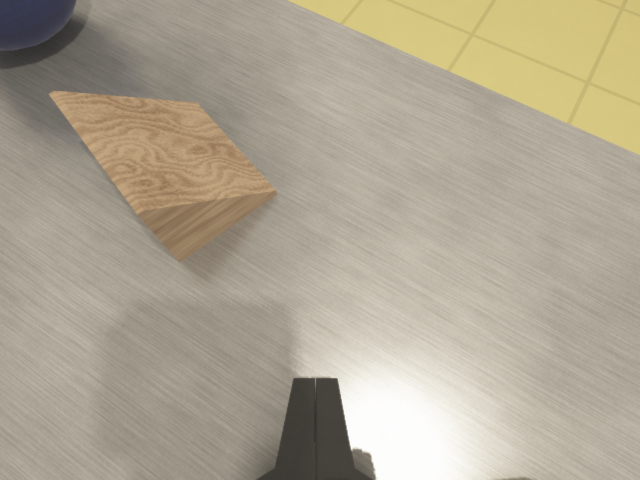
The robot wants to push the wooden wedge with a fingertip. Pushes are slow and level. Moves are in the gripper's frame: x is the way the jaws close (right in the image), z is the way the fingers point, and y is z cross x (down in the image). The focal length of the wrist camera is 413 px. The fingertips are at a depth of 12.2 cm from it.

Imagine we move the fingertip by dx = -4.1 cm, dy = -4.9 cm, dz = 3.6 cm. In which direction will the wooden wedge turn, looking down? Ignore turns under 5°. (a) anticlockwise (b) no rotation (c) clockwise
b
